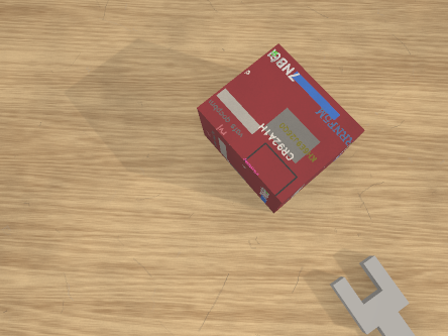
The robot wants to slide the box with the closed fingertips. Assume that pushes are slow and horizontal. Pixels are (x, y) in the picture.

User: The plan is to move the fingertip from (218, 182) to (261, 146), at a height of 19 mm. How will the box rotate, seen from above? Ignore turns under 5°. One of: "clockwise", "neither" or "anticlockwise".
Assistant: neither
